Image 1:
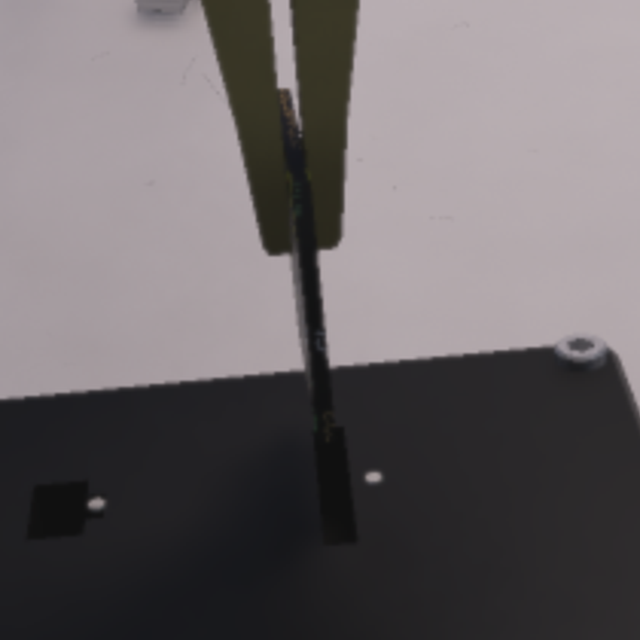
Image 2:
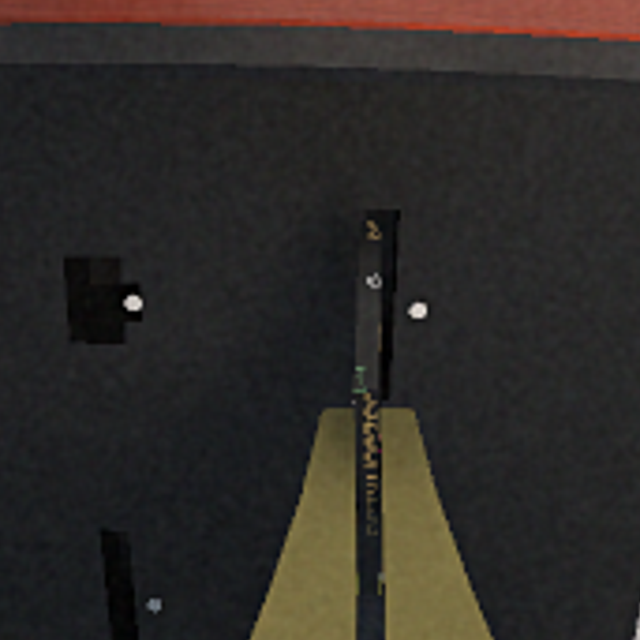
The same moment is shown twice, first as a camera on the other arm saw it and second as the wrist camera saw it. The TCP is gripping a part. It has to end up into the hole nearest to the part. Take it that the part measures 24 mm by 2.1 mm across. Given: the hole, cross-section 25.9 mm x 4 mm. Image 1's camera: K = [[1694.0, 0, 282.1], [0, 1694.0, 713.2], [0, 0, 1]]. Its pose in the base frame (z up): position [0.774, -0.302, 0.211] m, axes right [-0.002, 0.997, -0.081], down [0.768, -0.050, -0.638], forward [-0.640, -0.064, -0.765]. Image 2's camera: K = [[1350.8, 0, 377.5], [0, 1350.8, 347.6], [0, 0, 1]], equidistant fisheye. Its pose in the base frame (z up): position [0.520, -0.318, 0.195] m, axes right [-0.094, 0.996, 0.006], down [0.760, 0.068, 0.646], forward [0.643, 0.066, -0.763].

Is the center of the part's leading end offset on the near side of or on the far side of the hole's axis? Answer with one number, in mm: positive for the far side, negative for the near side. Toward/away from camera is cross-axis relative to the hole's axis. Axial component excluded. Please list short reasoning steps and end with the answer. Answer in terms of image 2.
Image 2: leading end at [371, 316], hole at [377, 308]
Image 1: leading end at [317, 388], hole at [334, 483]
Let g be the gap along the axis, d the offset away from image 2's camera, and s the offset to the right in image 2
s ≈ -0.8 mm
In image 2 it looks 0.9 mm out along the axis: 0.49 g + 0.87 d = 0.9
In image 1 it looks 11.5 mm out along the axis: 0.84 g - 0.55 d + 0.04 s = 11.5
Solving: g = 10.5 mm, d = -4.9 mm
So: -4.9
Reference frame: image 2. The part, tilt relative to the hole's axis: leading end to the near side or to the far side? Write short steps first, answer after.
Leading end at [371, 316]
30 mm back along its center line: [367, 486]
If it were straight, that would be at [374, 478]
The difference has a component of 7.8 px to the far side
At about 8.7 px/mm, that's 7.8 / 8.7 = 0.9 mm
Its rear end leans asin(0.9 / 30) = 2° that way, so its leading end points to the near side
So: Near side
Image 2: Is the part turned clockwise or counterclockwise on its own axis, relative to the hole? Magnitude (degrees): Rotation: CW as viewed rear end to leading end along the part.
3 degrees counterclockwise
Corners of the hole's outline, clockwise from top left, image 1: [312, 429], [343, 426], [358, 543], [323, 546]
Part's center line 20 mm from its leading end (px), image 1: [300, 234]
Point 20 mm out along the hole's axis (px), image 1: [322, 336]
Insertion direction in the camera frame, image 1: [0.09, 0.75, 0.65]
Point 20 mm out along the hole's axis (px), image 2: [380, 400]
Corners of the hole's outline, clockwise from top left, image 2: [364, 209], [400, 210], [390, 399], [357, 399]
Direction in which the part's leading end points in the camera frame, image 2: [0.01, -0.54, 0.84]
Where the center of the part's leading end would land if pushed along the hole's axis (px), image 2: [370, 271]
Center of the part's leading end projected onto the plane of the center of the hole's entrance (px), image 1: [323, 462]
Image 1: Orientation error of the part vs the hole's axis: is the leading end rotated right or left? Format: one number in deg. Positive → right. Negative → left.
1
